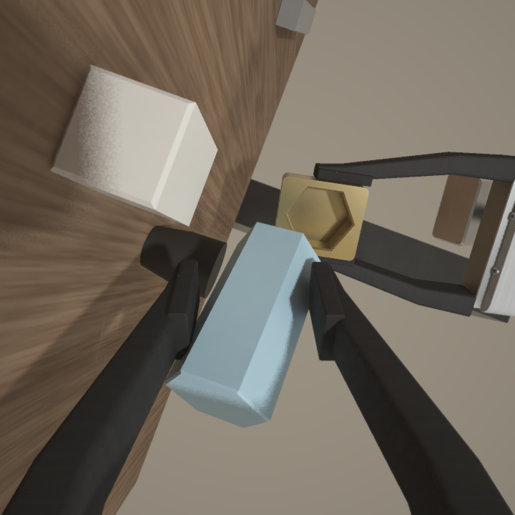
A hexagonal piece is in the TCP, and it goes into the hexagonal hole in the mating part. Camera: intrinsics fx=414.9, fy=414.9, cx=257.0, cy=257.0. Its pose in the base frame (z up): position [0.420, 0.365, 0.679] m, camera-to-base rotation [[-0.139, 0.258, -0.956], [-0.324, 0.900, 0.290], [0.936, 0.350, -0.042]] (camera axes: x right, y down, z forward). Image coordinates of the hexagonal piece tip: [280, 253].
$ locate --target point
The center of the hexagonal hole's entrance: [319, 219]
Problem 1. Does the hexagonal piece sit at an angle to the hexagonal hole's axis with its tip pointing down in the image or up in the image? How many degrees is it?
32° up

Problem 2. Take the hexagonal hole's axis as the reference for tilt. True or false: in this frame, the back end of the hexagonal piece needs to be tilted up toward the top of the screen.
True

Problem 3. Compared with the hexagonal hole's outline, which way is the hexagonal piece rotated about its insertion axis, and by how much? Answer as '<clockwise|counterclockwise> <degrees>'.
counterclockwise 3

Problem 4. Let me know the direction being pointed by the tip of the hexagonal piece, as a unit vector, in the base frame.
[-0.80, -0.60, 0.05]

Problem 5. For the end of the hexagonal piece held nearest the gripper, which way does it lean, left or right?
left

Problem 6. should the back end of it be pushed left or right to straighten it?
right

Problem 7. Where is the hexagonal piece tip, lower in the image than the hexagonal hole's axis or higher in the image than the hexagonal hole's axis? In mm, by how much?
0.5 mm lower

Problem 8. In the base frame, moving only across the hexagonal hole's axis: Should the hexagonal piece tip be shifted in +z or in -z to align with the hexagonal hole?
+z

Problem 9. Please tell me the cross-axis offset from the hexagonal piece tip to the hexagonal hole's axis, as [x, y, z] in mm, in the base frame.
[-2.0, -7.9, 21.2]

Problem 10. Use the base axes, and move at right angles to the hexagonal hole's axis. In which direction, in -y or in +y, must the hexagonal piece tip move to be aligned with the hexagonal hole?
-y

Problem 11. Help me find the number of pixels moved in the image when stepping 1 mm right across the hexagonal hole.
1.8

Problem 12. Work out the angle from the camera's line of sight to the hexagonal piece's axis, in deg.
52

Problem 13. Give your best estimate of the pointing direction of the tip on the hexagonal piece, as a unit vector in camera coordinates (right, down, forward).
[0.35, -0.73, 0.59]

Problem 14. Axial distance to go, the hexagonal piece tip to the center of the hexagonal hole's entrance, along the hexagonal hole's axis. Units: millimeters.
Can't tell exactly from nearly end-on: probably 49 to 74 mm. A side view would settle it.

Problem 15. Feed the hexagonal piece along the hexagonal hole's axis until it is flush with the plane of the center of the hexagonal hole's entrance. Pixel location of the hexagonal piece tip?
[280, 220]
